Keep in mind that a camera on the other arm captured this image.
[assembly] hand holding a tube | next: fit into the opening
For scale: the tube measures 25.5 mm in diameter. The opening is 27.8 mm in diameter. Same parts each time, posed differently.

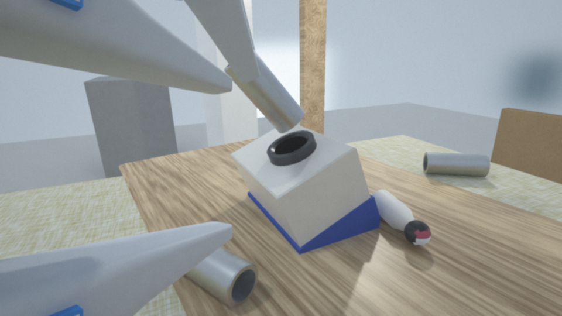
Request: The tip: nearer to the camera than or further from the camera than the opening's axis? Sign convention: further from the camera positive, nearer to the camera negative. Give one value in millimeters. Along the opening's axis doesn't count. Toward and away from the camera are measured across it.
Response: 2.6

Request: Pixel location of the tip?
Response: [291, 121]

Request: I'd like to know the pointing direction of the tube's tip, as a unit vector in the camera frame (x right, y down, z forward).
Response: [0.63, 0.67, 0.40]

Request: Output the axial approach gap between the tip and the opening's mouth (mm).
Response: 15.4 mm

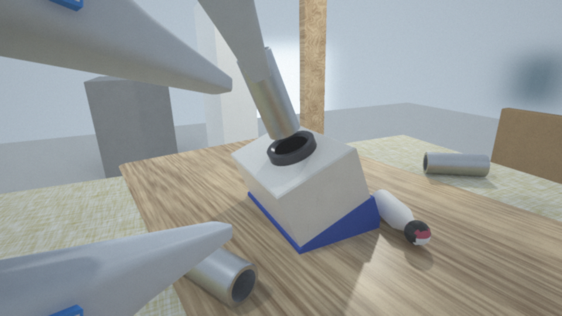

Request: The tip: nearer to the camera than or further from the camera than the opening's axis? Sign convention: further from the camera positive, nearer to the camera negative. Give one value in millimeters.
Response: 0.0

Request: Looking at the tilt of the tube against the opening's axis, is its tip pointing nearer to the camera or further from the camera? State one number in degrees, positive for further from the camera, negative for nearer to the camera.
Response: 0

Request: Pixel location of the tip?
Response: [284, 131]

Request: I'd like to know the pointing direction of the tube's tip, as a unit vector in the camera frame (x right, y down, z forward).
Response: [0.36, 0.82, 0.45]

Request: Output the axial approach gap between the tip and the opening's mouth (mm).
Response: 11.3 mm

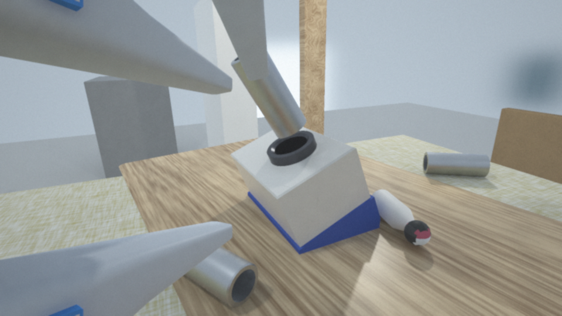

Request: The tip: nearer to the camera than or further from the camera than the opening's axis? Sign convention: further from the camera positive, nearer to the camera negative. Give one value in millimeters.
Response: -6.9

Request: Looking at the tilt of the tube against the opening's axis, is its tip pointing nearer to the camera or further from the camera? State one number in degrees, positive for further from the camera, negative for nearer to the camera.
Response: 0

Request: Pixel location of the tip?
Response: [291, 127]

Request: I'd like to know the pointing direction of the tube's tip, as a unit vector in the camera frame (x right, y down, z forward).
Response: [0.49, 0.75, 0.44]

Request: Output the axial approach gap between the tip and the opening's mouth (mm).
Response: 14.8 mm

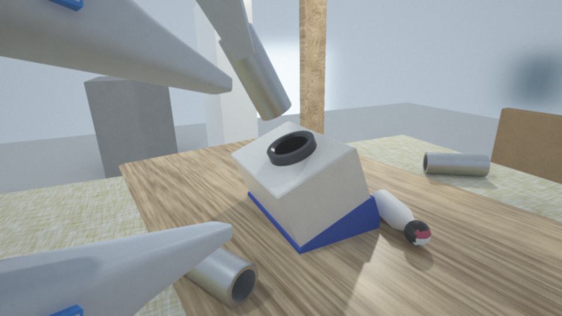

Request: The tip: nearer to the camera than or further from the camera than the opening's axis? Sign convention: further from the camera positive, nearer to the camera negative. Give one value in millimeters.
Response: -0.1

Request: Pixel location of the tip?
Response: [276, 111]

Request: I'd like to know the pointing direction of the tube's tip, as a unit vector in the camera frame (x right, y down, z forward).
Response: [0.44, 0.78, 0.44]

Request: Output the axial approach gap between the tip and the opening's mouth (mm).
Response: 28.8 mm

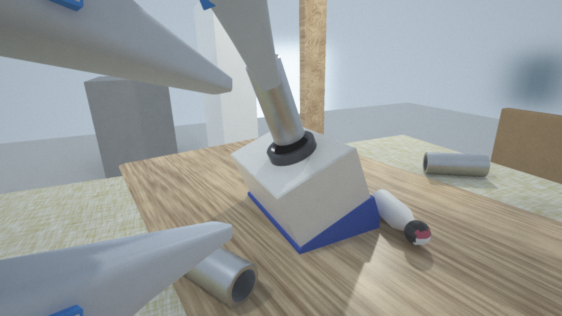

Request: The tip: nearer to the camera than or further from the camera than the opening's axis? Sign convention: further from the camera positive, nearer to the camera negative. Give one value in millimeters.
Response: 2.3

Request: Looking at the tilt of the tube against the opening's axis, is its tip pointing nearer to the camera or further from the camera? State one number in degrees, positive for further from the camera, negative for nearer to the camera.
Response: 3

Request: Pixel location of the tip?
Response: [289, 136]

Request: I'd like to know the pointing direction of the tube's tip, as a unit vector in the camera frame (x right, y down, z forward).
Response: [0.31, 0.80, 0.51]

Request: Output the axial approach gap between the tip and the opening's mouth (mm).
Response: 4.8 mm

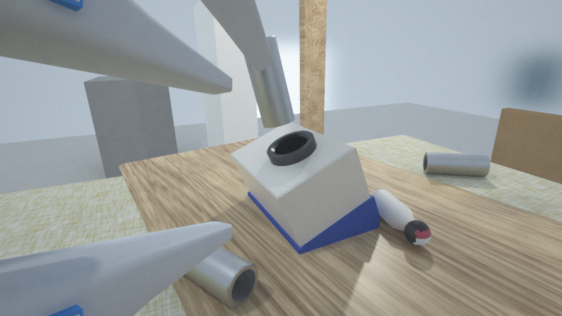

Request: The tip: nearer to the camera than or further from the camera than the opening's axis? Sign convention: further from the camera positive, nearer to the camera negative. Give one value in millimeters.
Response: 4.3

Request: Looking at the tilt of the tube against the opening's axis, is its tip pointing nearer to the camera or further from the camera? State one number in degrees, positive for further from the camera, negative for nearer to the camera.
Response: -8

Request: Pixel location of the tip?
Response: [279, 122]

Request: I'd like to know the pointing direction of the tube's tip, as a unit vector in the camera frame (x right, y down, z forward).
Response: [0.24, 0.91, 0.33]

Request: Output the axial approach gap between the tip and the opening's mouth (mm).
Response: 18.0 mm

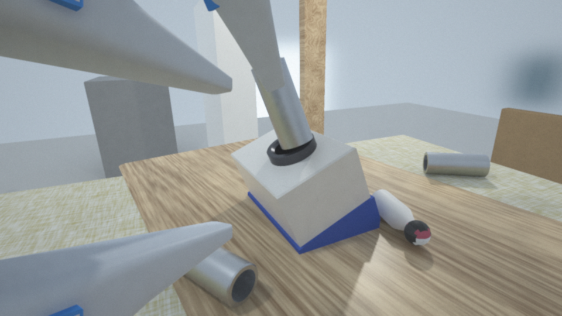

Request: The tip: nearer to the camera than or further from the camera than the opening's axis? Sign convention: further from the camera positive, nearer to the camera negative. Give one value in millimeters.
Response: -9.4

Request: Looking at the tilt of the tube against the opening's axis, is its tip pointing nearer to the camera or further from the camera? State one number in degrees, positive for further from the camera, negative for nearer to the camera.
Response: -12

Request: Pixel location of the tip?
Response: [297, 142]

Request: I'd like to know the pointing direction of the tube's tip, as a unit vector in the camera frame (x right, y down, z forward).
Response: [0.36, 0.90, 0.26]

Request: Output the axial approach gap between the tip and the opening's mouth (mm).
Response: 2.8 mm

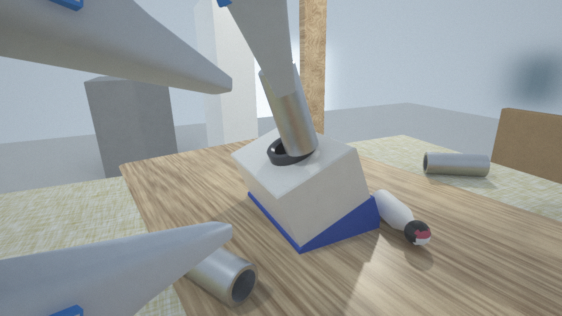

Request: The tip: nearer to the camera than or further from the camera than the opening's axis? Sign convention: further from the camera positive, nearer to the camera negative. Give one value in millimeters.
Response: -15.8

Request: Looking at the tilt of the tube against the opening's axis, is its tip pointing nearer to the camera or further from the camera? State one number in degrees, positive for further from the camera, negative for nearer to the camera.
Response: 1

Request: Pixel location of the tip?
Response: [302, 147]

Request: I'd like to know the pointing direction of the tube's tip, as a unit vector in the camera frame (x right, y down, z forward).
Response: [0.31, 0.83, 0.47]

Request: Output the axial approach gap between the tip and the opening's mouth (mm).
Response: 0.8 mm
